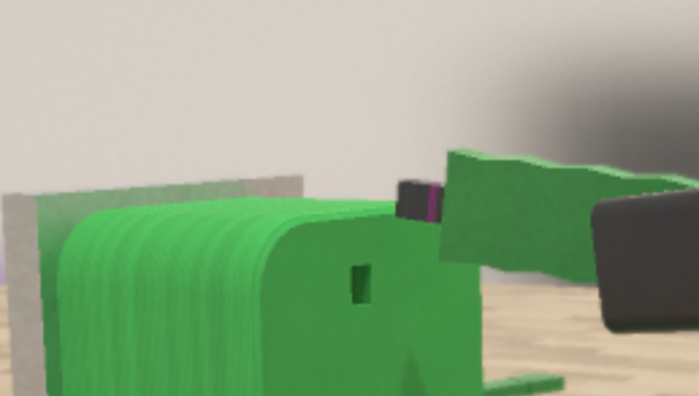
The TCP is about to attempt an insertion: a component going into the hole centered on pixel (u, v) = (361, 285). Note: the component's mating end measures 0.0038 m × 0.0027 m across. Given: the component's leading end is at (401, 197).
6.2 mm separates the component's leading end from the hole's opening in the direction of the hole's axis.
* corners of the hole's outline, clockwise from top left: (350, 266), (370, 263), (371, 304), (351, 307)
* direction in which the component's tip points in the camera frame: [-0.92, -0.16, 0.37]
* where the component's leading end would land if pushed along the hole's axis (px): (355, 196)

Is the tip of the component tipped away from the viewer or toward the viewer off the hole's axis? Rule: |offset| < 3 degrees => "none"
toward

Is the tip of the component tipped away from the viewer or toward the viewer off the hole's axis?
toward

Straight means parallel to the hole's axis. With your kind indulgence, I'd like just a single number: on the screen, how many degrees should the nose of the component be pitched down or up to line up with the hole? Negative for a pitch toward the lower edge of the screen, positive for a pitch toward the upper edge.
-6°

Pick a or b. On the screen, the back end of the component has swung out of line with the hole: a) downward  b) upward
a

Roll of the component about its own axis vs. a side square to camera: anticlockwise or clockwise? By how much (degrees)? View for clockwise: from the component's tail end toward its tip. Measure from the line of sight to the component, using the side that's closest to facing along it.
Unclear from this view: probably between 10 degrees clockwise and 17 degrees anticlockwise. A closer look or another angle would help.

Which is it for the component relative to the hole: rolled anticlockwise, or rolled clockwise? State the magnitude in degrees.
Can't tell exactly from this view: probably between 5 degrees clockwise and 23 degrees anticlockwise. I'd look again from closer, or from another side.

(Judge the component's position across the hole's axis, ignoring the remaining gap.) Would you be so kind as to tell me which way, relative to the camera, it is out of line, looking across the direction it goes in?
Toward the camera

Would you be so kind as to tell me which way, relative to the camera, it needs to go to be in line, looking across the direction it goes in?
Away from the camera
